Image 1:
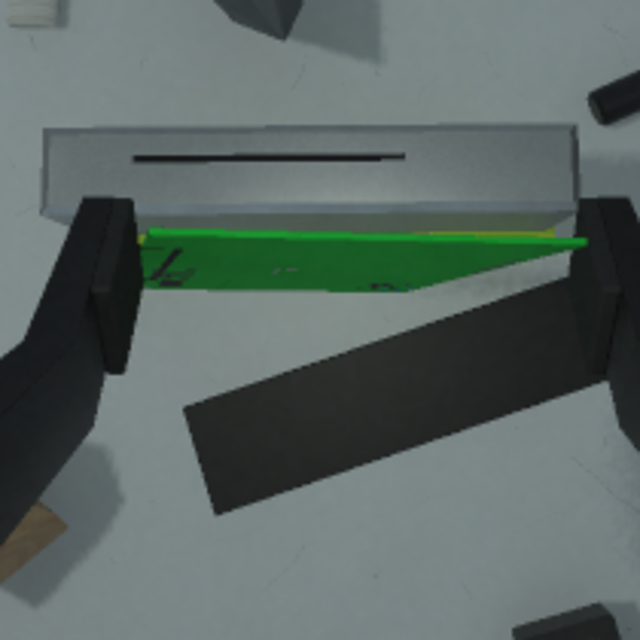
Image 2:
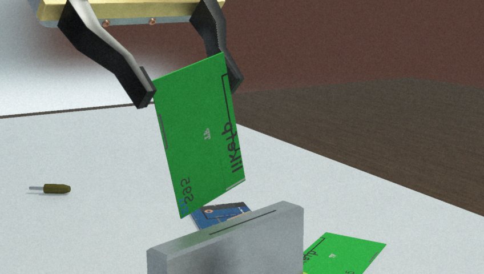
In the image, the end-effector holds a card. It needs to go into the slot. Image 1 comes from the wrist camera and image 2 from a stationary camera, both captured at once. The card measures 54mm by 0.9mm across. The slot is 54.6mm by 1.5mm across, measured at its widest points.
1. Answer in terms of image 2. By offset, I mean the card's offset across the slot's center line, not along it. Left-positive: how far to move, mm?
-17.9 mm
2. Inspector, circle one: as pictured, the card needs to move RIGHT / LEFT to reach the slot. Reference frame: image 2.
Right
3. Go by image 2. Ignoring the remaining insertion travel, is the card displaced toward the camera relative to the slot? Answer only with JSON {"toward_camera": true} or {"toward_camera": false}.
{"toward_camera": false}
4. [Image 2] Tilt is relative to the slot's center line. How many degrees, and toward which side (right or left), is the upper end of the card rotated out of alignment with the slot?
8° to the left
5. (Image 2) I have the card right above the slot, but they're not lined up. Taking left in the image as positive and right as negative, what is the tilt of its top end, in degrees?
8°
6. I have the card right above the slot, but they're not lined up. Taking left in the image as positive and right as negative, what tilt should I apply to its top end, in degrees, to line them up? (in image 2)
-8°
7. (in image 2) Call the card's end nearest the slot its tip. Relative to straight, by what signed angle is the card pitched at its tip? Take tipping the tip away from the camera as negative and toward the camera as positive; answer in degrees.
-10°
